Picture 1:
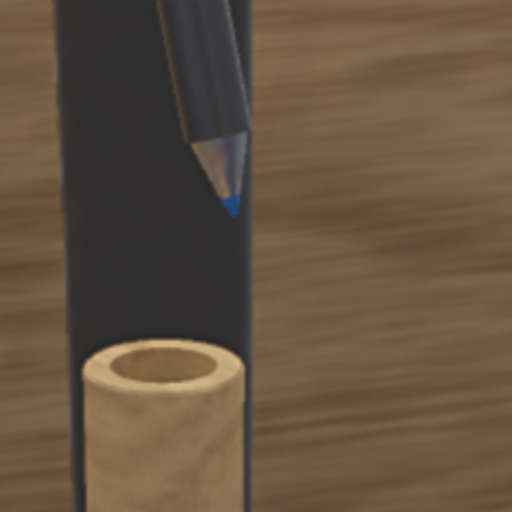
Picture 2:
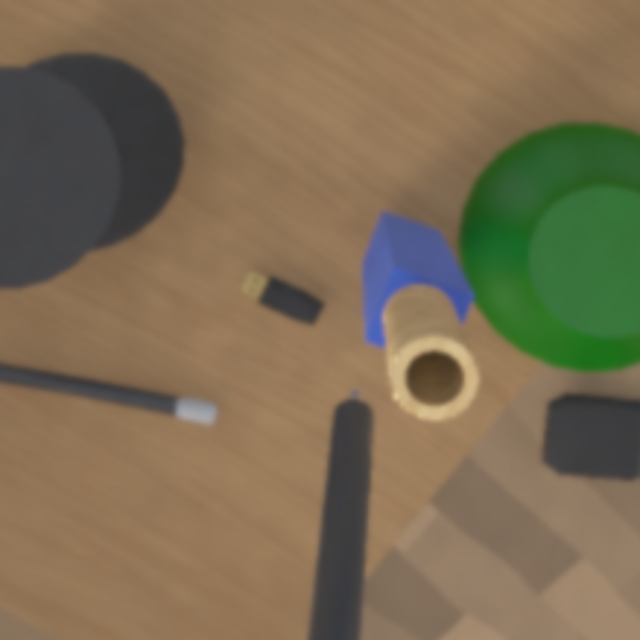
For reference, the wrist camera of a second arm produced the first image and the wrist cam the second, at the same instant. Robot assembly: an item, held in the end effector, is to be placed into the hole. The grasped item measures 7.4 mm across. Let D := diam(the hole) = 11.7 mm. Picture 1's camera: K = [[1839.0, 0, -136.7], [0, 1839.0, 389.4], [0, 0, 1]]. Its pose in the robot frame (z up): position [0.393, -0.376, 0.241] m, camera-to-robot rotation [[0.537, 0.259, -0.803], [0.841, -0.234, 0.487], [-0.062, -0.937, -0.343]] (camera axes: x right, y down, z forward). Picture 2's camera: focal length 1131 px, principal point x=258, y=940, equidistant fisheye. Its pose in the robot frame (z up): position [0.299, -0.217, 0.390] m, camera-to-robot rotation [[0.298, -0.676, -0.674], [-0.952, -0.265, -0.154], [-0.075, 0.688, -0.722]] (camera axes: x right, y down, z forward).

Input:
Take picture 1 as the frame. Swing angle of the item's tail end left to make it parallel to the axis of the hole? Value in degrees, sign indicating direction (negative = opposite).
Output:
-11

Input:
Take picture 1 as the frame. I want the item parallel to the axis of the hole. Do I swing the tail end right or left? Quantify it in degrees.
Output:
right, 11°
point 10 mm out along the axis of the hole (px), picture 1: x=162, y=276
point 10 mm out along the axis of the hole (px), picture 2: x=438, y=392
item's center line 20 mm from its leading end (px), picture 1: x=199, y=38
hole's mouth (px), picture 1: x=163, y=364
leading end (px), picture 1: x=234, y=215
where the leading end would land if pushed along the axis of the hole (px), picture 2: x=355, y=373
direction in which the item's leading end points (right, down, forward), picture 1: [0.22, 0.96, 0.16]

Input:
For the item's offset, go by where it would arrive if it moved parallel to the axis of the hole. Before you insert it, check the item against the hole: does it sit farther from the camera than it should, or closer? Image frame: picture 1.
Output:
Farther

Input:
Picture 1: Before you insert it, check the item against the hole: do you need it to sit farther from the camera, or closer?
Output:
Closer
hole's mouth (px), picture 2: x=434, y=378
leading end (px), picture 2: x=355, y=391
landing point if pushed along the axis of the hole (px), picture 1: x=233, y=326
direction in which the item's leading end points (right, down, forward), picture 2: [0.10, -0.84, 0.53]

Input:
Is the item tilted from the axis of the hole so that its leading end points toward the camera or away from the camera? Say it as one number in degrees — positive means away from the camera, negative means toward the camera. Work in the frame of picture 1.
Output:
-9

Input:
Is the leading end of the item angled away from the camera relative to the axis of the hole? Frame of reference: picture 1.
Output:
no
